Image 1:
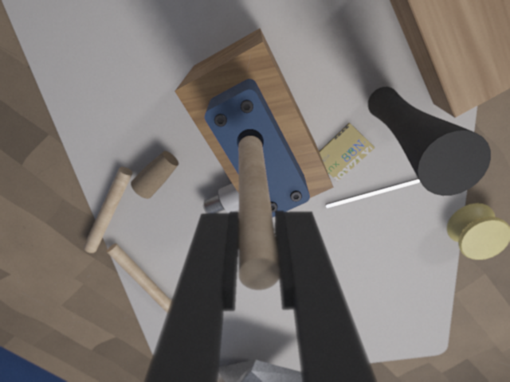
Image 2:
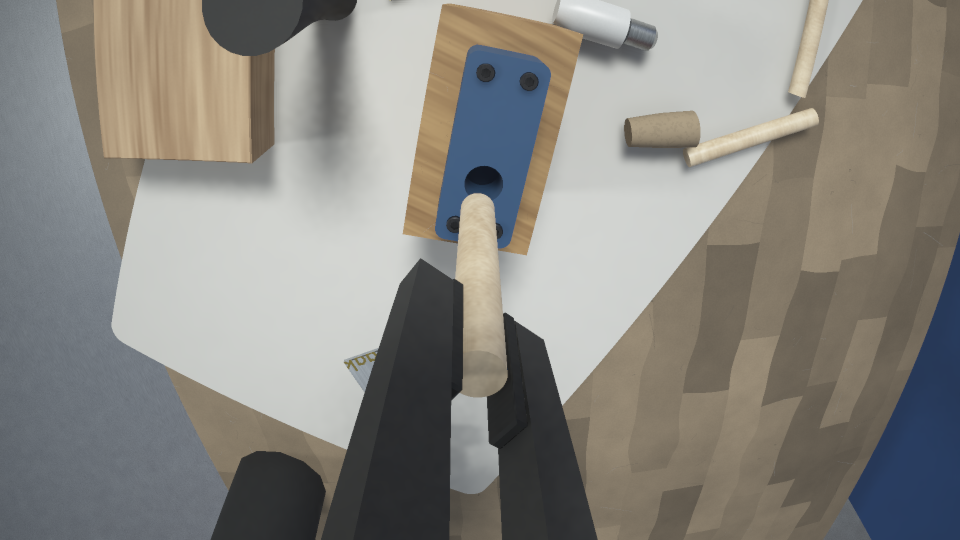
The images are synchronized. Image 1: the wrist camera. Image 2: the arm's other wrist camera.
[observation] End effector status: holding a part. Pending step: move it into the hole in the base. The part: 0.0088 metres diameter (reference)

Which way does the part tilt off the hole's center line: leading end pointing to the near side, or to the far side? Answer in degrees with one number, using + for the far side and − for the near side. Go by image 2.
2
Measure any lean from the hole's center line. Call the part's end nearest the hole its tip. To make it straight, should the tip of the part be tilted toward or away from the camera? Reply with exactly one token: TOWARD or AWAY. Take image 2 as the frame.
TOWARD
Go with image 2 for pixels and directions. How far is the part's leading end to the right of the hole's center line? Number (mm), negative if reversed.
-2.1
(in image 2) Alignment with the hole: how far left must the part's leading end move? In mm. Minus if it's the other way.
-2.1
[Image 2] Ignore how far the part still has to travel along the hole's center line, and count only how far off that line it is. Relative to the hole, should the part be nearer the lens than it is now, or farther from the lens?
Nearer
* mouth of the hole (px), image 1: (250, 141)
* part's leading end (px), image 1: (250, 147)
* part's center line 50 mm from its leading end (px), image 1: (255, 222)
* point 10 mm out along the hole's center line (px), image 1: (250, 151)
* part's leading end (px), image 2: (477, 209)
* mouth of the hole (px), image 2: (483, 184)
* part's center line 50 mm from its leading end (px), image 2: (477, 307)
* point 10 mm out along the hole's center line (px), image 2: (484, 196)
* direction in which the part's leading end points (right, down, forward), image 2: [0.00, -0.45, 0.89]
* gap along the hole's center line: 13.4 mm
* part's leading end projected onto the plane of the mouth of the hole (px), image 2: (476, 191)
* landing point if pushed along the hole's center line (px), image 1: (250, 134)
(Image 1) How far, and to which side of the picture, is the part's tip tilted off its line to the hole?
2° to the left
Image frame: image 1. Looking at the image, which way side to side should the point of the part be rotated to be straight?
Right
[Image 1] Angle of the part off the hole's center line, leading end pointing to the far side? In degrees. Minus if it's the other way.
-1
